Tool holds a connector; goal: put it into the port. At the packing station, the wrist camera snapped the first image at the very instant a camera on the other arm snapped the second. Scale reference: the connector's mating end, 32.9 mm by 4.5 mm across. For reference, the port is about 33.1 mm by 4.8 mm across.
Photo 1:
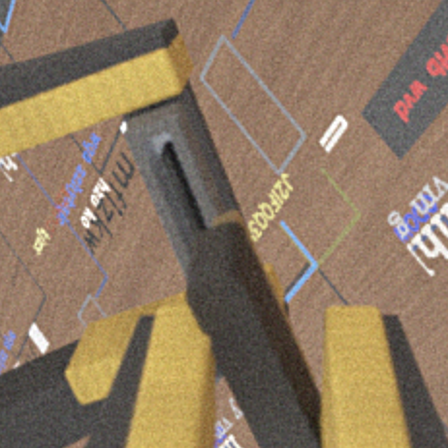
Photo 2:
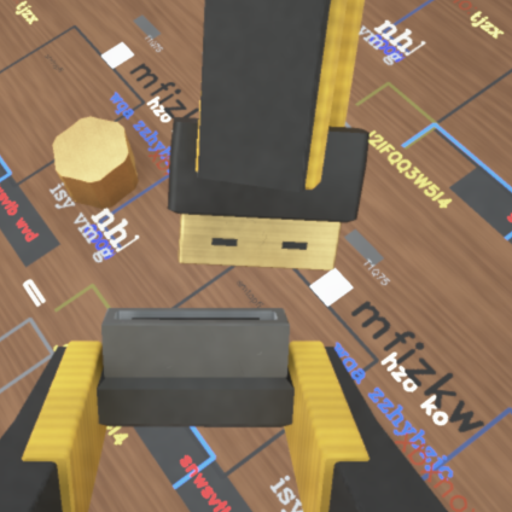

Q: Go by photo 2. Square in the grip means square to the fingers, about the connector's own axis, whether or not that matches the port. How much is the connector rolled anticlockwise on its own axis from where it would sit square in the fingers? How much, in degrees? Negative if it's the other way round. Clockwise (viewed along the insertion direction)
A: 22

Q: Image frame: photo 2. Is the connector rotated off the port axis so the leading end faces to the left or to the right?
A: Left

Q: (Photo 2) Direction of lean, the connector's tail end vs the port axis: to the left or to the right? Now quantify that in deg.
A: 4° right

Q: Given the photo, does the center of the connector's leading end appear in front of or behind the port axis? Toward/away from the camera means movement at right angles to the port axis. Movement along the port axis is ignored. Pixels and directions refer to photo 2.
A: Behind

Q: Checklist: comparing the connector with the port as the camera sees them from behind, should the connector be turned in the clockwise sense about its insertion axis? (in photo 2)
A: Yes

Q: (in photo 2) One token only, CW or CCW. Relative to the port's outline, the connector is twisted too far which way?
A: CCW
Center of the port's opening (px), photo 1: (193, 229)
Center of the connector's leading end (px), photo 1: (265, 301)
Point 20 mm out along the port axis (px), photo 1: (188, 273)
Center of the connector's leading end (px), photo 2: (255, 263)
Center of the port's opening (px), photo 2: (195, 315)
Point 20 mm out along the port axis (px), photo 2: (195, 219)
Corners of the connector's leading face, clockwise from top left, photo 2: (177, 256), (329, 263), (334, 271), (178, 263)
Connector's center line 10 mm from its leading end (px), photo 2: (260, 217)
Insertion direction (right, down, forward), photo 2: [0.00, 0.93, 0.36]
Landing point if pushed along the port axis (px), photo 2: (254, 302)
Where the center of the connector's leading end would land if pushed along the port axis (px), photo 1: (264, 281)

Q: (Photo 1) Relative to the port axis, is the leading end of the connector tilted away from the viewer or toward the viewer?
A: Toward

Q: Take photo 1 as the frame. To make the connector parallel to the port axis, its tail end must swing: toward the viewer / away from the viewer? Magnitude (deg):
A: 5° toward
